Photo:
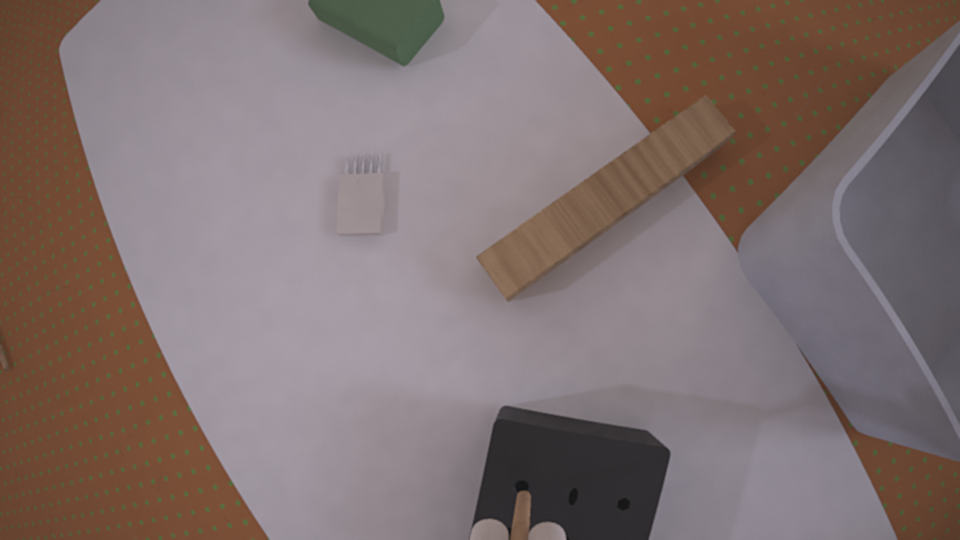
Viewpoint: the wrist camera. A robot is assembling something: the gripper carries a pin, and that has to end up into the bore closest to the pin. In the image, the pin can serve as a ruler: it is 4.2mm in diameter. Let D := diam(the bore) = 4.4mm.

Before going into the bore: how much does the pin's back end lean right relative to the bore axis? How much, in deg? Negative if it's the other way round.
-1
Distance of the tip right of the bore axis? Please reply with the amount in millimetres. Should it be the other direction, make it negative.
1
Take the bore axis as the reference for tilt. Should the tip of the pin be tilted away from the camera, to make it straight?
No
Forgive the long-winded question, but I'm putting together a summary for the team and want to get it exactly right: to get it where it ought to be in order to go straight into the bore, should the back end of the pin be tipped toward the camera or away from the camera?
Away
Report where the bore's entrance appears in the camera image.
x=521, y=487
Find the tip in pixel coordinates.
x=523, y=497
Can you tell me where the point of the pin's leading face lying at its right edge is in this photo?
x=530, y=497
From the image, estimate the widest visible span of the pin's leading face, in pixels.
14 px
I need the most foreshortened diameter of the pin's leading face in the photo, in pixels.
13 px
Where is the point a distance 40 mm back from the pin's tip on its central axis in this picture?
x=519, y=536
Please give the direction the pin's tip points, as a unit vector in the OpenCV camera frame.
[0.10, 0.18, 0.98]
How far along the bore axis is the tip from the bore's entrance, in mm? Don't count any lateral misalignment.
10 mm
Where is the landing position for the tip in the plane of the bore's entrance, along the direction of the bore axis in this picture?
x=524, y=487
